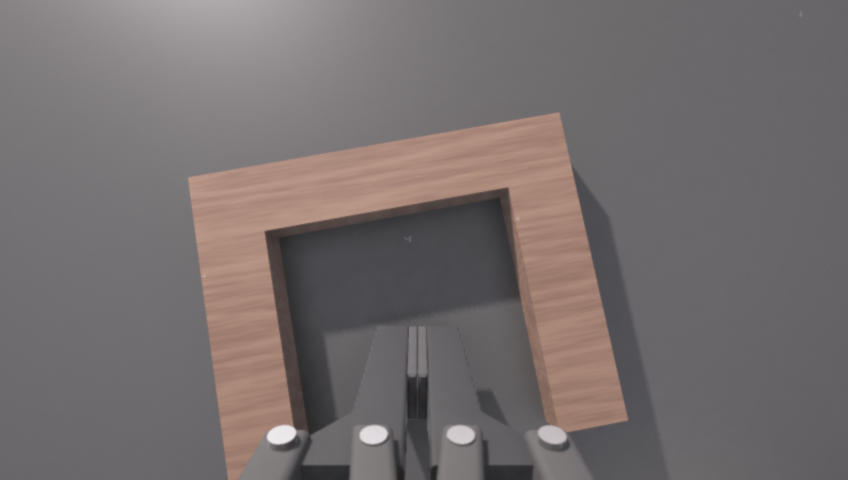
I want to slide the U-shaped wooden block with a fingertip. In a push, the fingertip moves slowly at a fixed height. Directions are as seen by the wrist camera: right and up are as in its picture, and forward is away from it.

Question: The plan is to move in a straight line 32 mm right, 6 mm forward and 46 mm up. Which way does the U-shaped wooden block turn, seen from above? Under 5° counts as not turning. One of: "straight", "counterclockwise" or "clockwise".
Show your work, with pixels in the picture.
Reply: The push goes from (417, 346) to (538, 165).
In the picture, it goes mostly up.
The center of mass is at (397, 263).
The push's line passes right of the center of mass.
Pushing up, right of the center of mass, turns it counterclockwise.
Answer: counterclockwise

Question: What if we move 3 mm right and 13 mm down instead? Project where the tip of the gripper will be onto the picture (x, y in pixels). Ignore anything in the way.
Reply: (431, 399)
